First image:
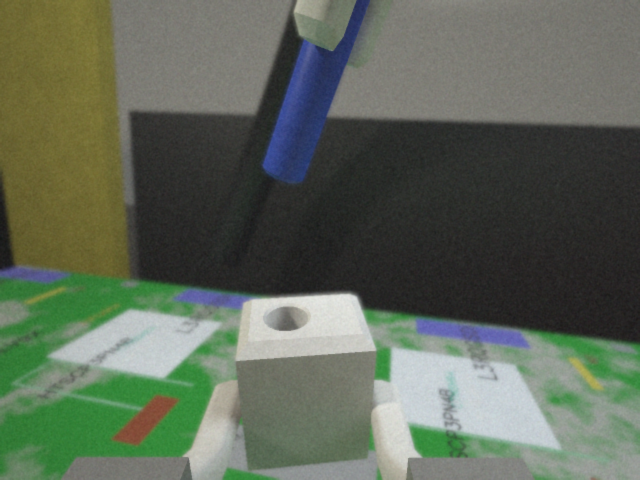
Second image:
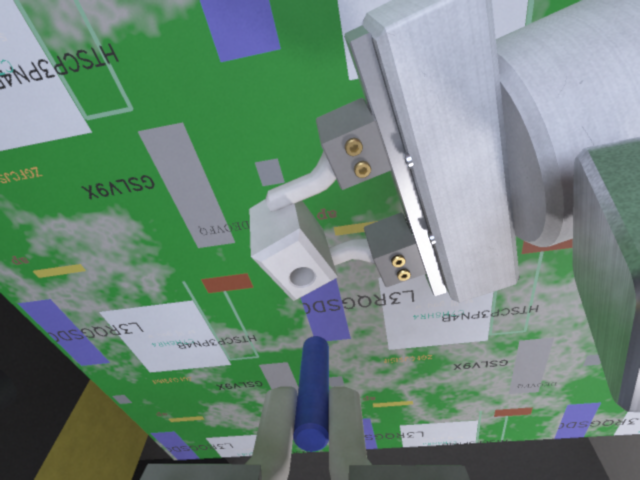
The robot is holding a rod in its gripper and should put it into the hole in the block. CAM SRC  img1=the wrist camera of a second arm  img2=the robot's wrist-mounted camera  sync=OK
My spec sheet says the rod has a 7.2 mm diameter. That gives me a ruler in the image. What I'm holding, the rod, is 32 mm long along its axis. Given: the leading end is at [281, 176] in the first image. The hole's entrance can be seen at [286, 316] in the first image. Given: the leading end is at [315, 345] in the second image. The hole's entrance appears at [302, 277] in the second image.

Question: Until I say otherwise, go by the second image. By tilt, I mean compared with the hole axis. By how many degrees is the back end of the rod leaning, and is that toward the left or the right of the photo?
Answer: 8°, toward the left.
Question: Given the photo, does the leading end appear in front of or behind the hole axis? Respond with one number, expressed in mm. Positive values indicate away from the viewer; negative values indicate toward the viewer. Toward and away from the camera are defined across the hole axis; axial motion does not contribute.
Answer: -0.2
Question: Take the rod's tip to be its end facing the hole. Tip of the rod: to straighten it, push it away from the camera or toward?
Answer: Toward
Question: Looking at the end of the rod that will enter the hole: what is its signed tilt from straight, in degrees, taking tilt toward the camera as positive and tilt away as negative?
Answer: -19°
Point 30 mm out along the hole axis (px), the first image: [281, 168]
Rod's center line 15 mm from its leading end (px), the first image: [313, 87]
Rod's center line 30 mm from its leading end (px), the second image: [311, 432]
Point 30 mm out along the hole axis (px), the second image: [316, 350]
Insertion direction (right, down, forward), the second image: [-0.17, -0.59, 0.79]
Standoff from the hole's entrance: 28.6 mm
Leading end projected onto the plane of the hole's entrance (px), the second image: [302, 277]
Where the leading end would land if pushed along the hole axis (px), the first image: [287, 316]
